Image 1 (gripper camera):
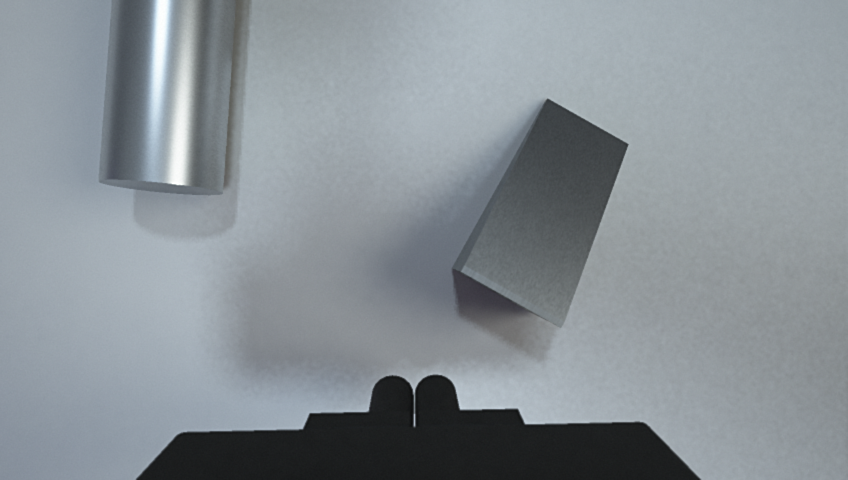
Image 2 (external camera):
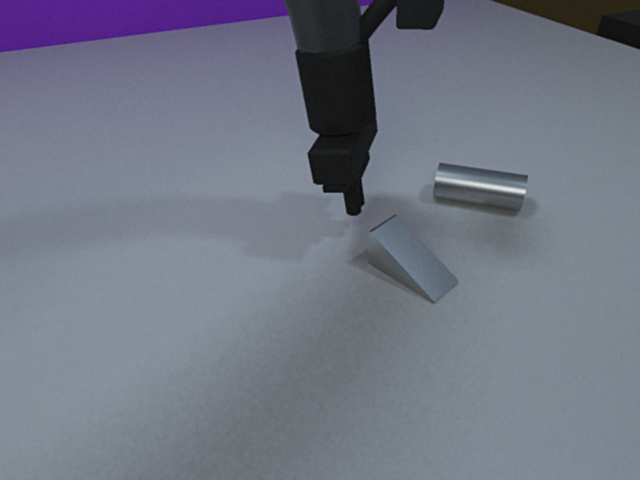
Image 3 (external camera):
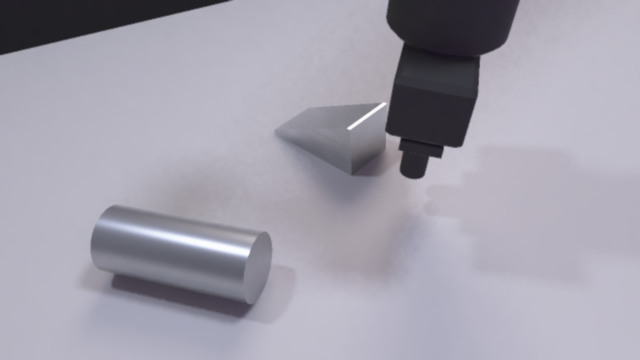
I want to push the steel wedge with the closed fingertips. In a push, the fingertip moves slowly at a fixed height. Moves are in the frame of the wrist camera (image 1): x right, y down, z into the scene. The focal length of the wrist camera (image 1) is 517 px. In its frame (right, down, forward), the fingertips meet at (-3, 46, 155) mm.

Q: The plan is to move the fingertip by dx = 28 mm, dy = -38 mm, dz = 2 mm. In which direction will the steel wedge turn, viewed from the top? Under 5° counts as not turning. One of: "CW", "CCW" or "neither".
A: neither

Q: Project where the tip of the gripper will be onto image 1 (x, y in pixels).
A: (507, 267)

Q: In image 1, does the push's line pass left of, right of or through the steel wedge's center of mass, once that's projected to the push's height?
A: Through it
